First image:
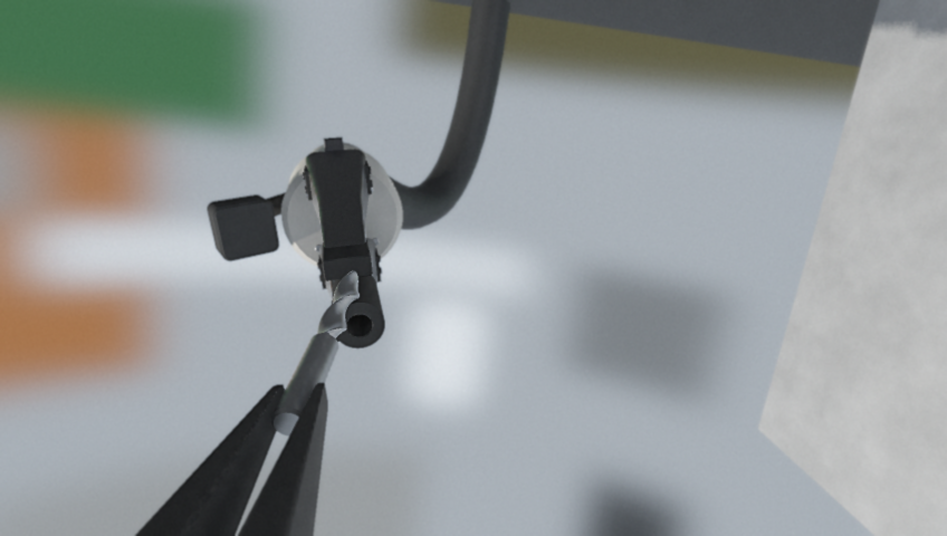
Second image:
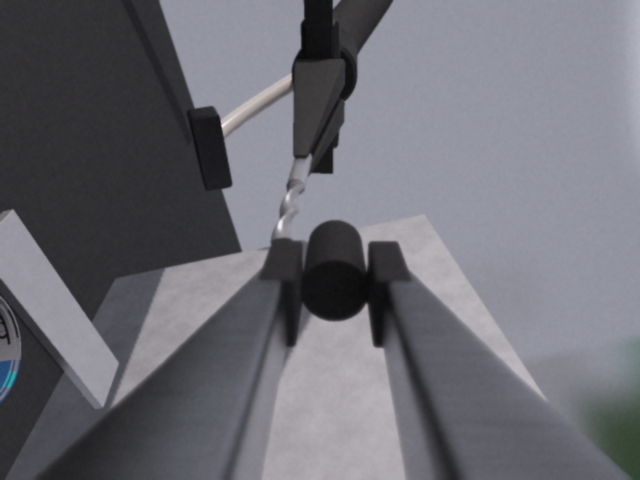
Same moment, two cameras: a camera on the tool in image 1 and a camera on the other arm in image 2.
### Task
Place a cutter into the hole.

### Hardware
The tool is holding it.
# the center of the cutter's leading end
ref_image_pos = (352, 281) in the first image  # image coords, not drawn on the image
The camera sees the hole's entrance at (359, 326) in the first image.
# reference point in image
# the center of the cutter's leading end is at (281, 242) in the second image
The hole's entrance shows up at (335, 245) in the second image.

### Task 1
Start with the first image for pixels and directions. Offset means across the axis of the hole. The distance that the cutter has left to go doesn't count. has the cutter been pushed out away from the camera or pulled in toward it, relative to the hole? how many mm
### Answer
pulled in toward the camera, 19 mm

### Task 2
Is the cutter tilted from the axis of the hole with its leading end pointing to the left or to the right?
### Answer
right
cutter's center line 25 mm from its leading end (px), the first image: (337, 315)
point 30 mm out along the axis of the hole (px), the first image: (364, 367)
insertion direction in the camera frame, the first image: [-0.25, -0.35, 0.90]
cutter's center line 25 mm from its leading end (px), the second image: (290, 207)
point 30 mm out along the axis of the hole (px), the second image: (335, 219)
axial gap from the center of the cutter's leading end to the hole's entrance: 2 mm
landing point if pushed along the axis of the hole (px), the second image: (280, 244)
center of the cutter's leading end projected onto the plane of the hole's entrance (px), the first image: (352, 278)
